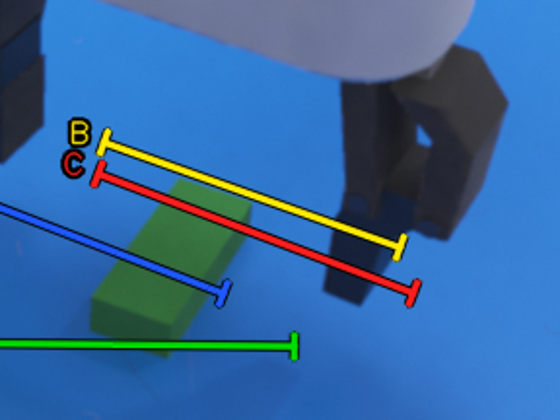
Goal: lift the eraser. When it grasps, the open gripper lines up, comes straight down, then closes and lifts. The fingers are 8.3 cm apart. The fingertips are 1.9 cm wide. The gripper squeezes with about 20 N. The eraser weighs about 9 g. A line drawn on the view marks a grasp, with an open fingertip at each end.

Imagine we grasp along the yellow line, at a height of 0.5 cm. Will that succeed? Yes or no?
No
